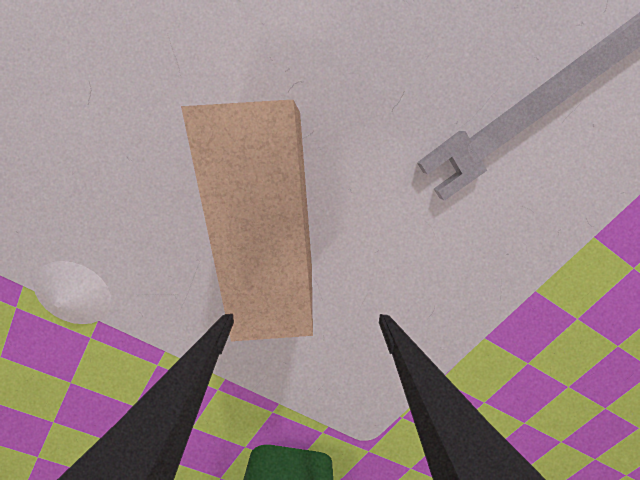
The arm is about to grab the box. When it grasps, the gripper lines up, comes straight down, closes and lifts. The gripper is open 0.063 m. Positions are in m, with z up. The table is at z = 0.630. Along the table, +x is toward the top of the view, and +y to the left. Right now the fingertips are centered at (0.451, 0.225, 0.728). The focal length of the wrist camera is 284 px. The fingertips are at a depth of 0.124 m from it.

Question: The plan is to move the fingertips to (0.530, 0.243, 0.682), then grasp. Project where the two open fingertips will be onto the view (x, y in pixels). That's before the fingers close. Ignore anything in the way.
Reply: (202, 121) and (332, 125)

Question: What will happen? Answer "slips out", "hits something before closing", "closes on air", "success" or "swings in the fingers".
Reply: success
